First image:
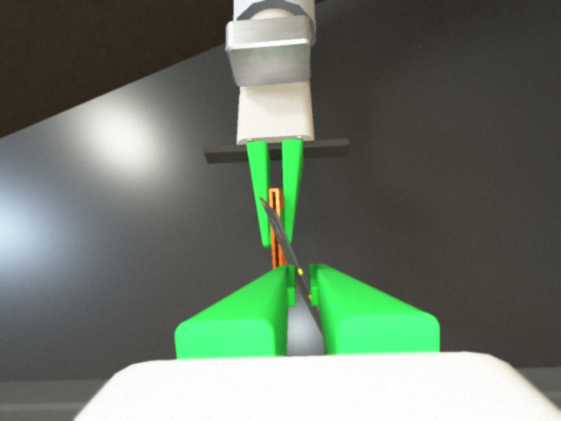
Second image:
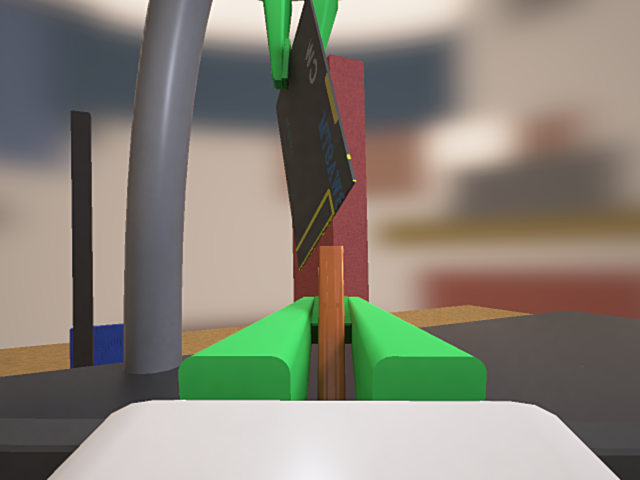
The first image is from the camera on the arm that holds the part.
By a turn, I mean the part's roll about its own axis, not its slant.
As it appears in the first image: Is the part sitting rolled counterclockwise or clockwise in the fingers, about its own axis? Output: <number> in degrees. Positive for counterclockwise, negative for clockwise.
19.6
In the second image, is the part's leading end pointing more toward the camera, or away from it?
toward
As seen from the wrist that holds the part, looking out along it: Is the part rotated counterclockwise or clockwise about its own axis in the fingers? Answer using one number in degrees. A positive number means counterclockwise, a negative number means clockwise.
19.6
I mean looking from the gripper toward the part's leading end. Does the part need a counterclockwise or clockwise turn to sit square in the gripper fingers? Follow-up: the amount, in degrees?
clockwise, 19.6°
